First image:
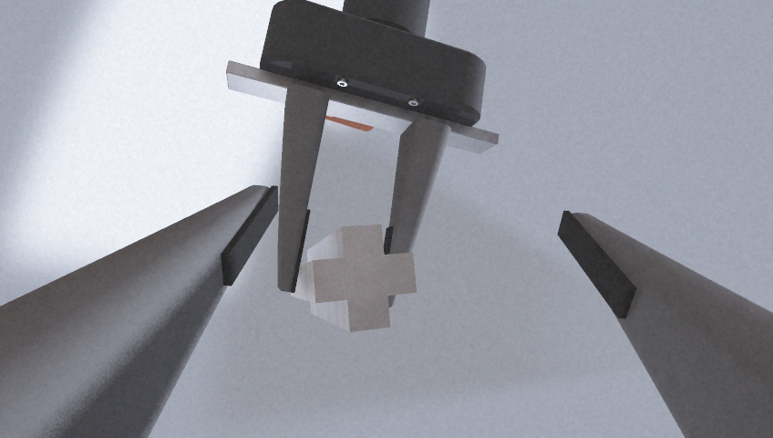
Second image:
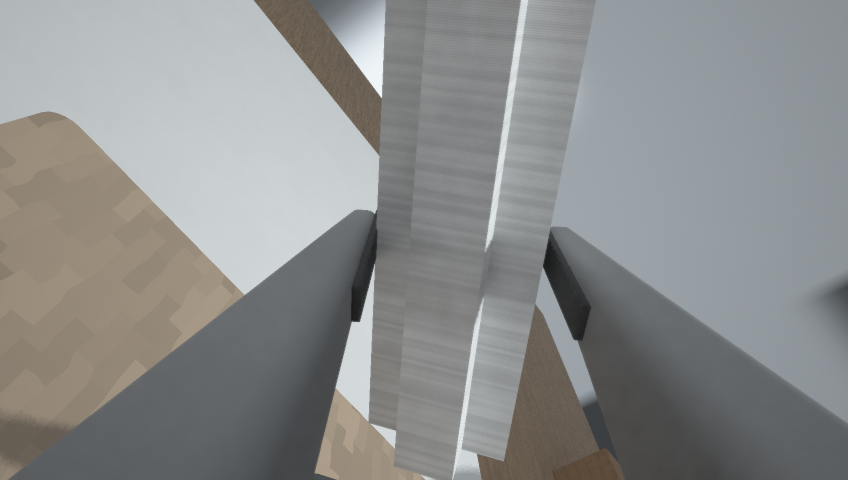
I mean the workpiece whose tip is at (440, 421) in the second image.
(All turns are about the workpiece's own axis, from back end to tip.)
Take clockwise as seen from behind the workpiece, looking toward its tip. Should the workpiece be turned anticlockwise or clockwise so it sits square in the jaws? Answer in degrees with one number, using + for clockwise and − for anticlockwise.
-15
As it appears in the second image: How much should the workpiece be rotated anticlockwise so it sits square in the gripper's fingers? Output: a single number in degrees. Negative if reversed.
15
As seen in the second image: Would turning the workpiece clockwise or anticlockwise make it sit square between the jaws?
Anticlockwise
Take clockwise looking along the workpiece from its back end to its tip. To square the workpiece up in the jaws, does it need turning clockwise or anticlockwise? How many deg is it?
Anticlockwise, 15°
